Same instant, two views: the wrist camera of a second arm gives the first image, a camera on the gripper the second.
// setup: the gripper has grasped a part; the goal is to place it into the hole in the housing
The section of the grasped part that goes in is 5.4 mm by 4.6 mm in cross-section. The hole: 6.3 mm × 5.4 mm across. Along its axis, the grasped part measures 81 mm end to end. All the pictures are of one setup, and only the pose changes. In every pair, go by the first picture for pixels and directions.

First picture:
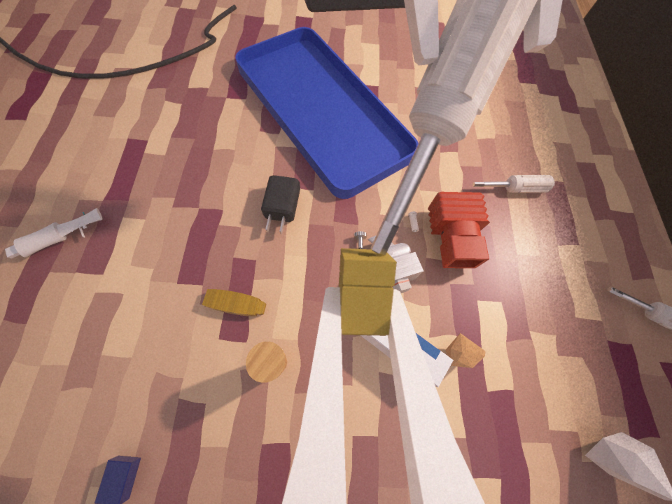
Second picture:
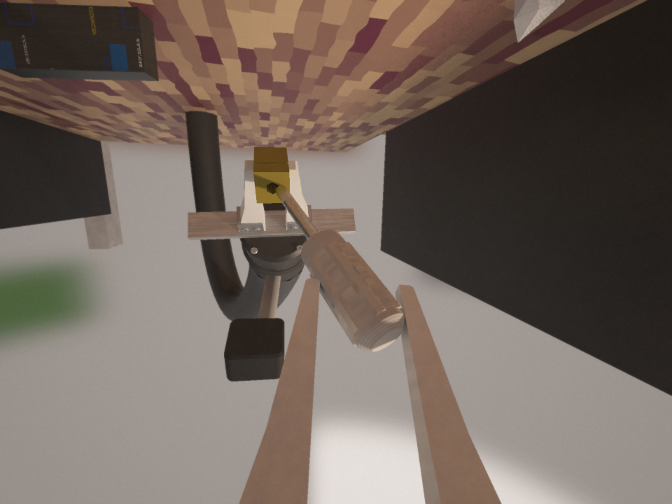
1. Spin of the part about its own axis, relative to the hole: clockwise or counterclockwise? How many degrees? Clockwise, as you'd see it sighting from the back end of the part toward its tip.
0°
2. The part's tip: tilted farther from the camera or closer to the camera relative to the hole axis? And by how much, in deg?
closer, 3°
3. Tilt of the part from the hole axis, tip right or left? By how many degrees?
left, 20°
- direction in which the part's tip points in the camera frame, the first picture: [-0.39, 0.90, 0.21]

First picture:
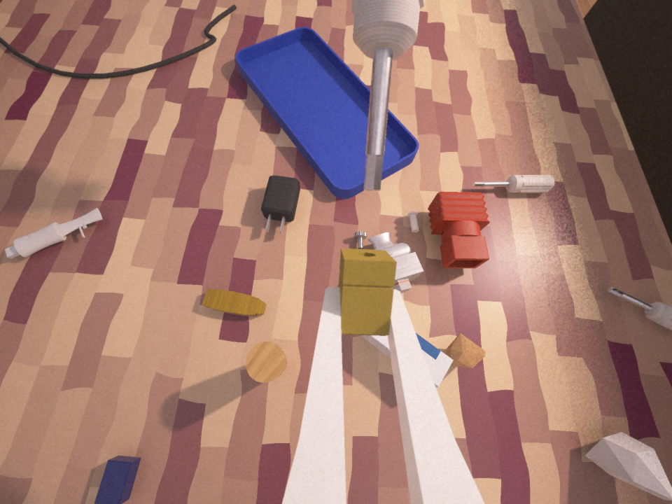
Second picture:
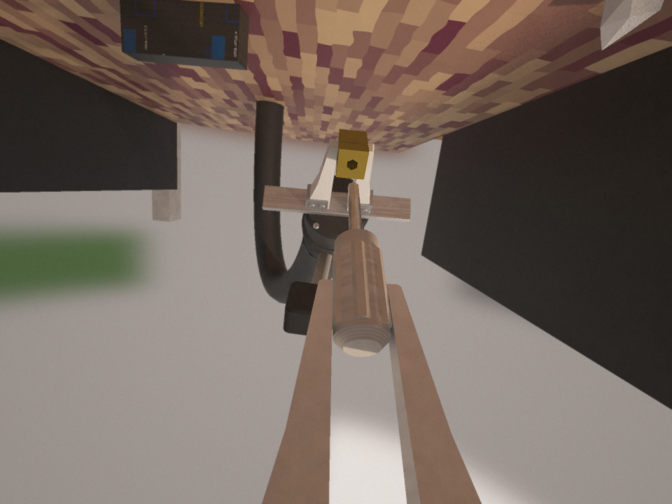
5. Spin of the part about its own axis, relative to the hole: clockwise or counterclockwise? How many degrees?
0°
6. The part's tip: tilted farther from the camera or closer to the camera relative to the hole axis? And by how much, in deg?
0°
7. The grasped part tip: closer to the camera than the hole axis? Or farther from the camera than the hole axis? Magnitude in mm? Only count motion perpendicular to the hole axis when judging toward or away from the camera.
0 mm
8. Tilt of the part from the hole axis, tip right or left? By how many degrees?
0°
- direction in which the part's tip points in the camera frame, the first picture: [-0.06, 0.97, 0.23]

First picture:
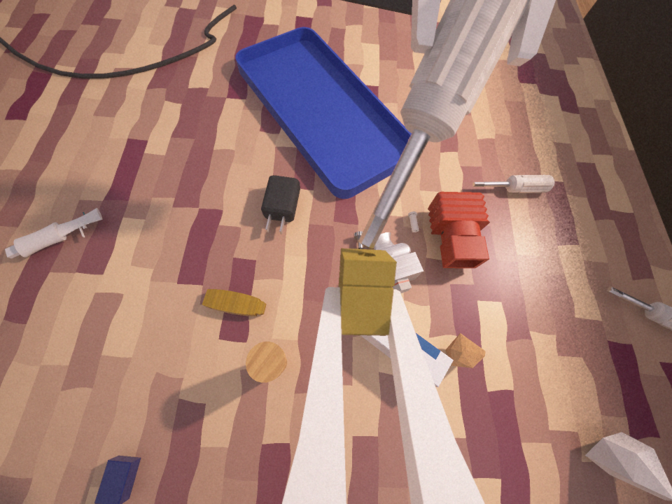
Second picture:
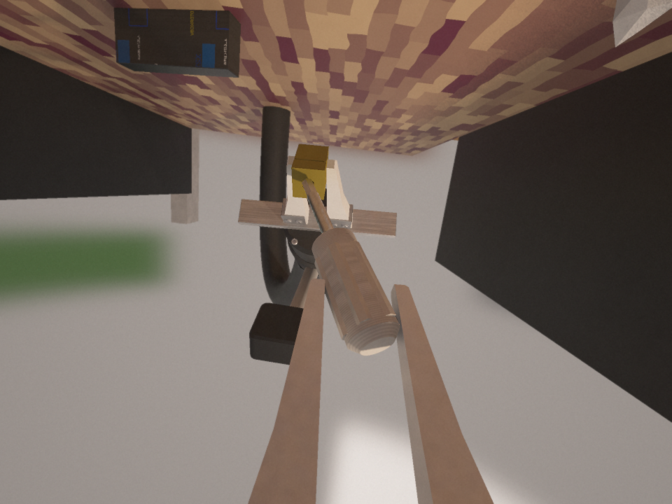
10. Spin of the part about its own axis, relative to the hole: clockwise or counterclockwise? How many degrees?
counterclockwise, 16°
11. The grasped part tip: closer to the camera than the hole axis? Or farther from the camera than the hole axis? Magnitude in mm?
farther, 2 mm
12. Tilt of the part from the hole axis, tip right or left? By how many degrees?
left, 22°
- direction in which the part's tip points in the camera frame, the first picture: [-0.43, 0.88, 0.23]

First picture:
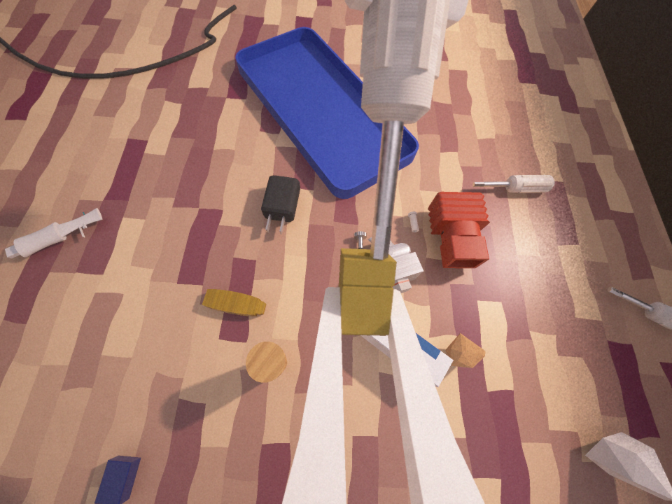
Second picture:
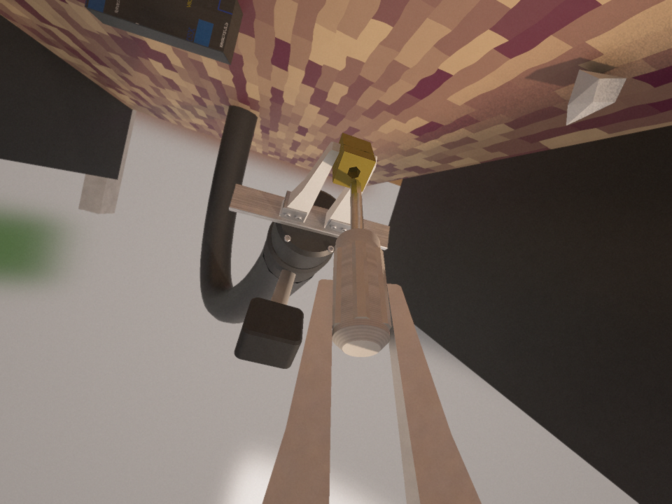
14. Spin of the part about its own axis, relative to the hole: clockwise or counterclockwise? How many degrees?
counterclockwise, 13°
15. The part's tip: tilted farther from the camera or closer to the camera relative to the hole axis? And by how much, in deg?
farther, 6°
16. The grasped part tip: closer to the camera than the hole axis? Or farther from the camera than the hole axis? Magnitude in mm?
closer, 5 mm
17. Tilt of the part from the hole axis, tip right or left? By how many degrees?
left, 1°
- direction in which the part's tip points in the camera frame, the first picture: [-0.05, 0.94, 0.33]

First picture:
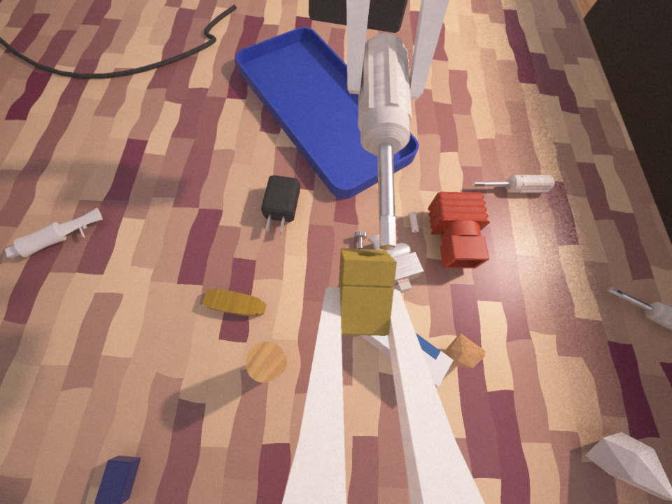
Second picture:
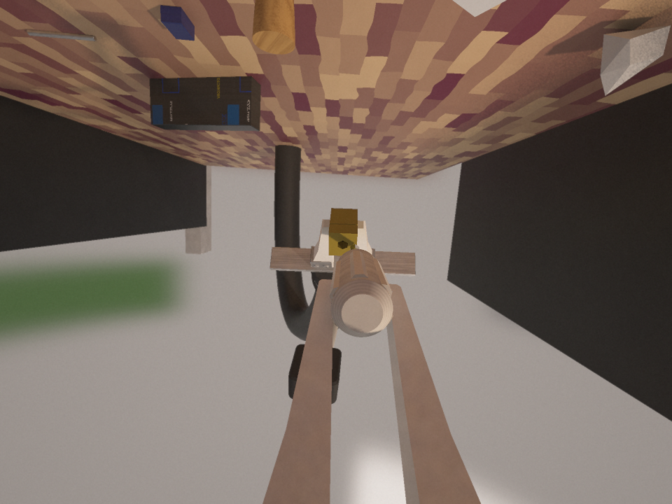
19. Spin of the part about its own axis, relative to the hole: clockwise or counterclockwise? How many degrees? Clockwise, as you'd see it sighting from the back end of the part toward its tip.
clockwise, 1°
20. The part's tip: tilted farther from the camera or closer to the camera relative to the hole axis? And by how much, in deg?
closer, 29°
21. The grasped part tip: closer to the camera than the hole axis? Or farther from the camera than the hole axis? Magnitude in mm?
farther, 1 mm
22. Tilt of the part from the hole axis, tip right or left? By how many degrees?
right, 6°
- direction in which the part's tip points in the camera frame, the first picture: [-0.02, 0.96, -0.28]

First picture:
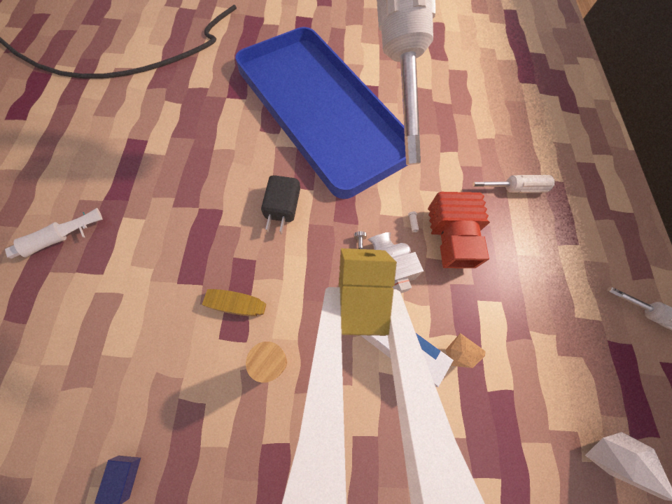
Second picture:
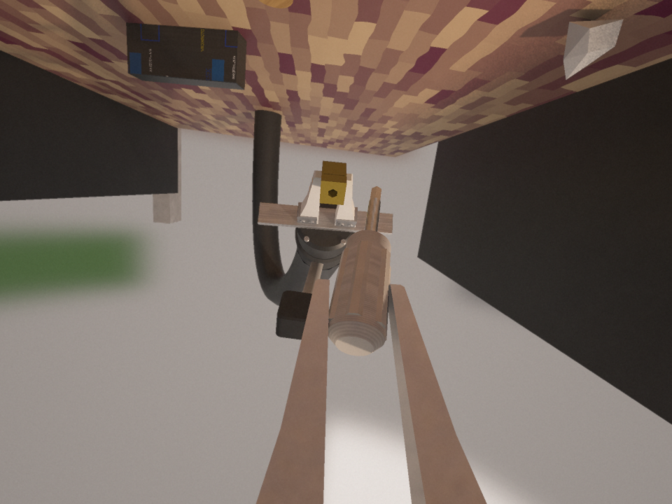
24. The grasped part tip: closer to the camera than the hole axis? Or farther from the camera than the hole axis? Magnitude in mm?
farther, 29 mm
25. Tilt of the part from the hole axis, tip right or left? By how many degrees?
right, 9°
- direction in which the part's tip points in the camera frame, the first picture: [0.11, 0.97, 0.22]
